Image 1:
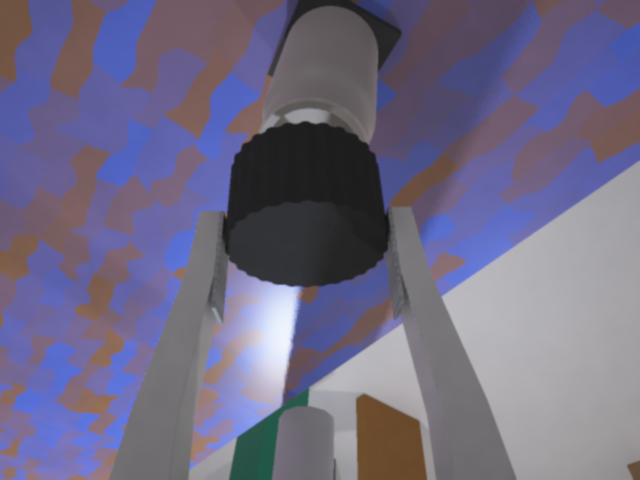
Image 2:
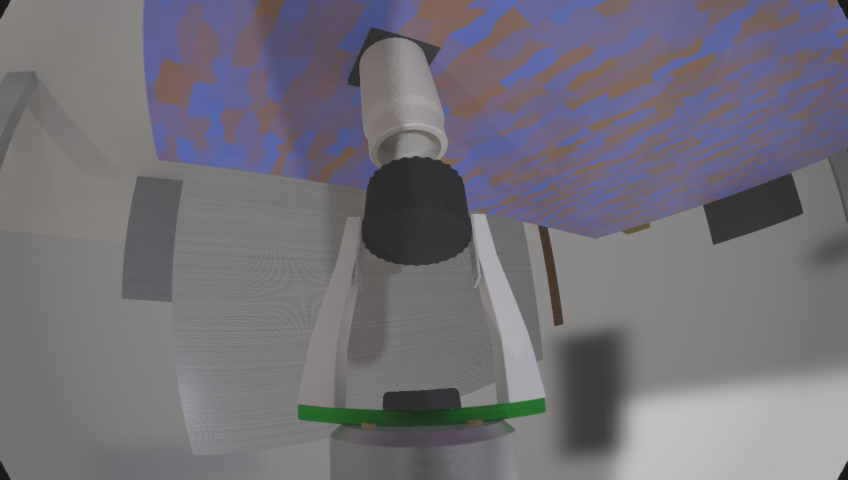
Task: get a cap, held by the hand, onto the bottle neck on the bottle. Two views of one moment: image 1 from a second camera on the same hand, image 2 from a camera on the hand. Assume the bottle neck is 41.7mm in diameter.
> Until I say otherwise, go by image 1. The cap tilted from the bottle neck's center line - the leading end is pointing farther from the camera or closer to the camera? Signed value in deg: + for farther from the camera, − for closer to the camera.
-9
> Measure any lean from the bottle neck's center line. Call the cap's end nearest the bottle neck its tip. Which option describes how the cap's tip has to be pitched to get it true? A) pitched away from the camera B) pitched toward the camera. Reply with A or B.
A
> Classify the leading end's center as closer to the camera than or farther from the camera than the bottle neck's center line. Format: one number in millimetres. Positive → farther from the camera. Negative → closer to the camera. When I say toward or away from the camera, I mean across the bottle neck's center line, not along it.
-4.7
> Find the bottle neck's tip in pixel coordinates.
(312, 149)
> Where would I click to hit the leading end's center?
(305, 177)
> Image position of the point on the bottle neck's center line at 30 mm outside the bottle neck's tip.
(302, 203)
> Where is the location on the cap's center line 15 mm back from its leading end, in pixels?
(306, 213)
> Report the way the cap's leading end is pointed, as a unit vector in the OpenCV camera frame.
[-0.03, -0.85, 0.53]
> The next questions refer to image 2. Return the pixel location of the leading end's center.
(415, 192)
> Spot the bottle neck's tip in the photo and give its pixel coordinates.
(409, 151)
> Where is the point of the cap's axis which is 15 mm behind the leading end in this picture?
(416, 216)
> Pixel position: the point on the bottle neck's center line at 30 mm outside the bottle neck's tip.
(418, 201)
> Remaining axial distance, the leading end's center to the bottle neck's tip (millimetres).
22.2 mm
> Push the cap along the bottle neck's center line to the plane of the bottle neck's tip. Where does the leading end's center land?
(409, 157)
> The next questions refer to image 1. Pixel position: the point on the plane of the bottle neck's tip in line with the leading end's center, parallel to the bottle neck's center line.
(313, 138)
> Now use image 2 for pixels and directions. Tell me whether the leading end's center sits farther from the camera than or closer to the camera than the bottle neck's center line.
Farther
